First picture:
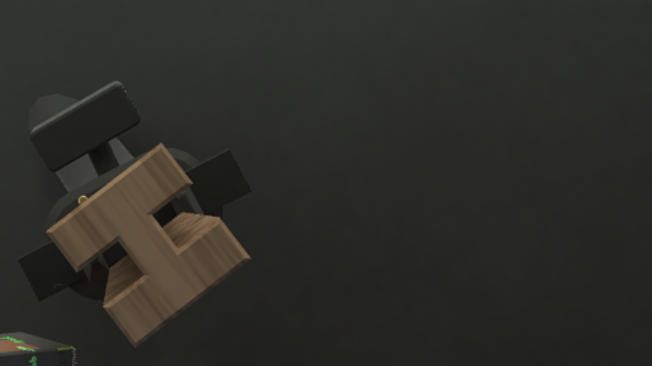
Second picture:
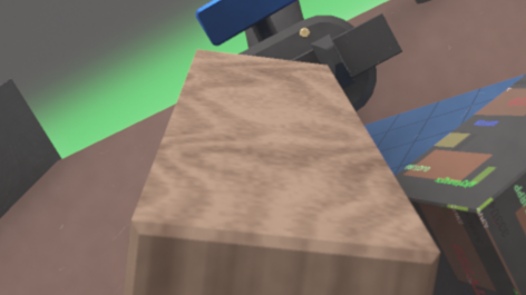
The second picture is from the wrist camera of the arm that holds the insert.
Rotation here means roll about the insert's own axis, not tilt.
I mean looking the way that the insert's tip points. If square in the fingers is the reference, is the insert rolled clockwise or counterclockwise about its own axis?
clockwise

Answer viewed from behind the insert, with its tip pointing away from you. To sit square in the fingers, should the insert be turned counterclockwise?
yes

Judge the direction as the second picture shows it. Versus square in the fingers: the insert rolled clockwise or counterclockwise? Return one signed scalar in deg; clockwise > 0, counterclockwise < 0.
10

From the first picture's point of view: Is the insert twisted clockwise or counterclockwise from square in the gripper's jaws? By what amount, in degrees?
10° counterclockwise
